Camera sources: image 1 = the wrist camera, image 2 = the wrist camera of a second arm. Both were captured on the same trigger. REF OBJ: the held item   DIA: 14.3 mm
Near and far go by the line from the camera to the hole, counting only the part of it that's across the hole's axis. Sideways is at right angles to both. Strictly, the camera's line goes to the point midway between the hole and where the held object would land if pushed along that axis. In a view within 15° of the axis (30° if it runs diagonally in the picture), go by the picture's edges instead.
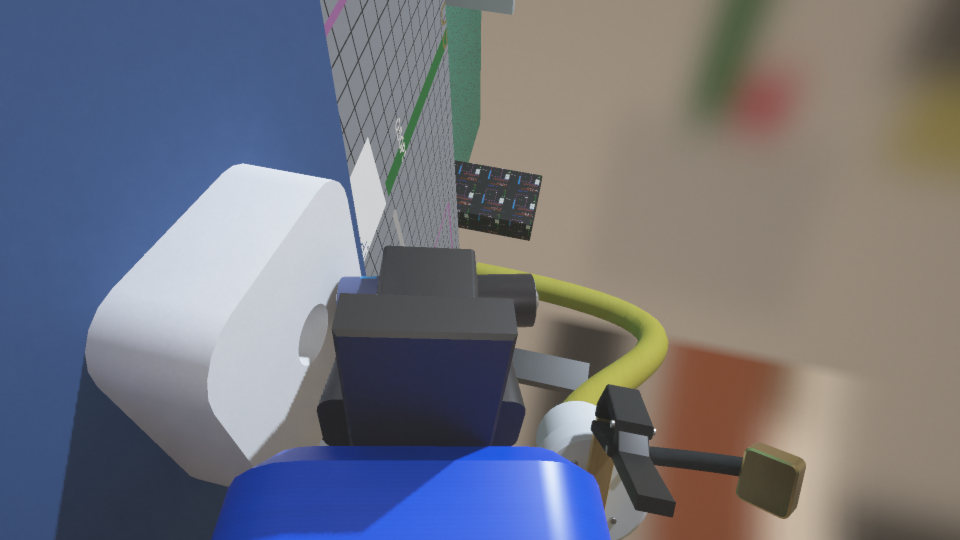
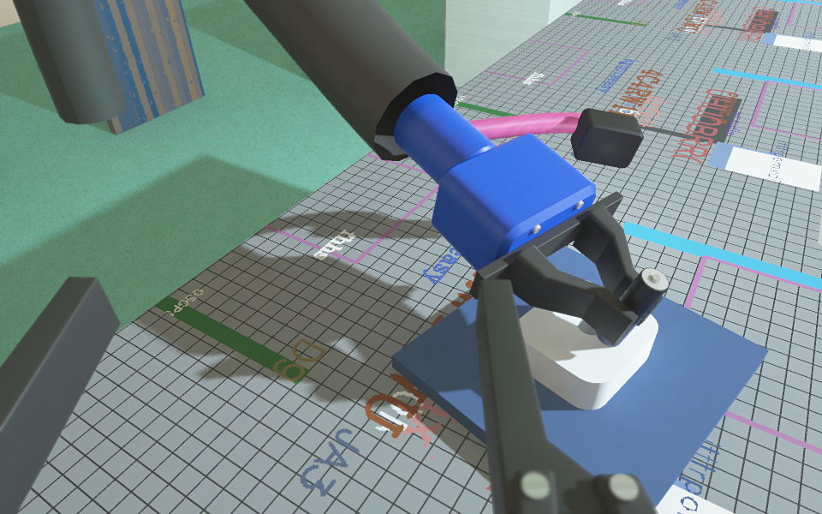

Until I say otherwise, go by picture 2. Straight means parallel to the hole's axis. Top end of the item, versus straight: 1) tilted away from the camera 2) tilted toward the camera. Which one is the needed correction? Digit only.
1
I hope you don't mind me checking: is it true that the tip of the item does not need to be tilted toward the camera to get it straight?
No
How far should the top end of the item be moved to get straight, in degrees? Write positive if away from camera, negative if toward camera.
+5°
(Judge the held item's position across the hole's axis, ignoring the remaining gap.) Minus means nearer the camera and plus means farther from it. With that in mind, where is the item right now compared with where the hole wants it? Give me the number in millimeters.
-6.0 mm
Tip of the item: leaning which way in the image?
Left
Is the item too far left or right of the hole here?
right
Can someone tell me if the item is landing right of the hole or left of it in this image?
It's landing right of it.
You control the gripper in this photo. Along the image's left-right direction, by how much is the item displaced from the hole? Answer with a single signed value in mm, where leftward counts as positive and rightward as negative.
-10.1 mm
